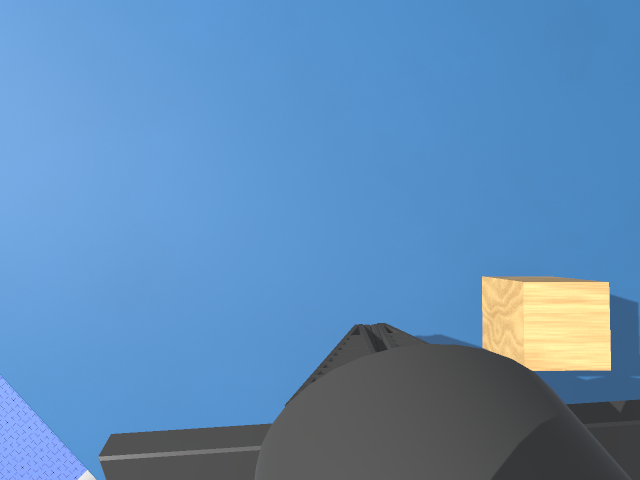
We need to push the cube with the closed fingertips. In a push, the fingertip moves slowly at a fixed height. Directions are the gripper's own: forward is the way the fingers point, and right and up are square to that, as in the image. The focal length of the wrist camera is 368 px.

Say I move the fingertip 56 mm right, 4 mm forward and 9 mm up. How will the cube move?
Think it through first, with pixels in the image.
The push goes from (369, 329) to (536, 288).
In the image, it goes mostly right.
The center of mass is at (539, 318). Projected to the push's height, it's at (554, 322).
The push's line passes above the center of mass.
Pushing right, above the center of mass, turns it clockwise.
Answer: It slides, and turns clockwise by about 25° (seen from above).

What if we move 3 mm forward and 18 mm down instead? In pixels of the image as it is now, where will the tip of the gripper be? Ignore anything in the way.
(367, 368)

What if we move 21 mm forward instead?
(359, 297)
